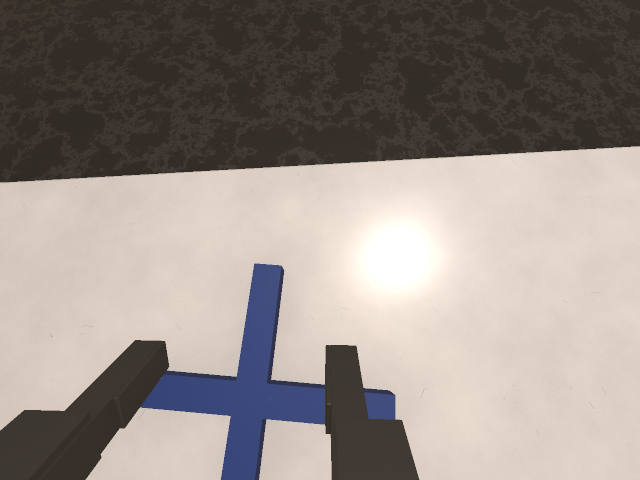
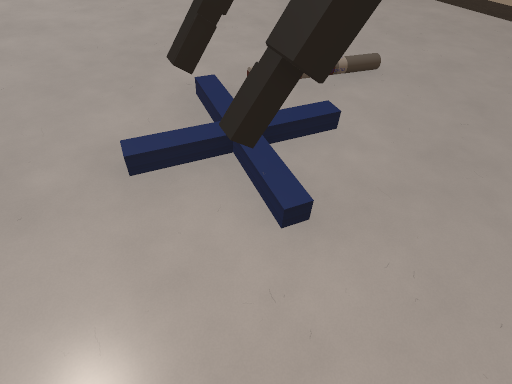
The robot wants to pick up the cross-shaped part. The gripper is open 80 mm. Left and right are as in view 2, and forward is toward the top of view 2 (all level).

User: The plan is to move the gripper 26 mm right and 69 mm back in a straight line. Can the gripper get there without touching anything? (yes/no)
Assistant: yes
